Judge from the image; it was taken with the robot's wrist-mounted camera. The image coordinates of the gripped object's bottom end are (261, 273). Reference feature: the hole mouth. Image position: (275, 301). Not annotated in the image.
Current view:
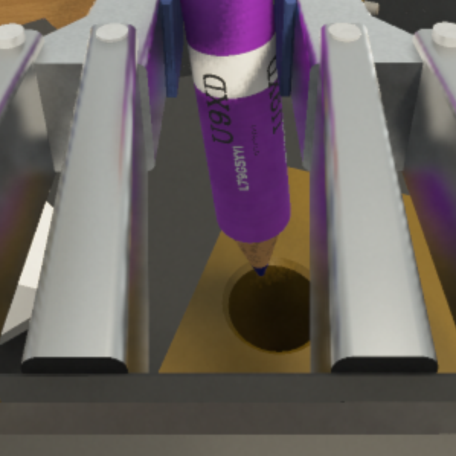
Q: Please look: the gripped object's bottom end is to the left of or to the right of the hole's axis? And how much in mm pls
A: 4 mm left
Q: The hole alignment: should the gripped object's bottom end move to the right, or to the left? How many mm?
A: 4 mm right
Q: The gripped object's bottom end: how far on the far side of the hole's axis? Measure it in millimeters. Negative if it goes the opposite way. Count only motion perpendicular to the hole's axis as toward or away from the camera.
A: 0
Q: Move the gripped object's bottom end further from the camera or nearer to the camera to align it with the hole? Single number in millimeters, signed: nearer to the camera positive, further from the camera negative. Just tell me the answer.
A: 0
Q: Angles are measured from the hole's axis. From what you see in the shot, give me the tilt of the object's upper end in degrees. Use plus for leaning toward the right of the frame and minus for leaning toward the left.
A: -6°
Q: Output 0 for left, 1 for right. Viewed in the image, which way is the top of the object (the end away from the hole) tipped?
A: 0
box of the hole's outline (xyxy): [228, 261, 322, 348]
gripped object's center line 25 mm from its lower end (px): (252, 203)
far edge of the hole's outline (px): (276, 261)
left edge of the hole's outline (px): (228, 297)
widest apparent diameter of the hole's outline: 96 px
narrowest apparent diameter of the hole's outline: 85 px
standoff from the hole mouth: 11 mm
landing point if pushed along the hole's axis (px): (260, 299)
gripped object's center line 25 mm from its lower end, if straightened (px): (263, 203)
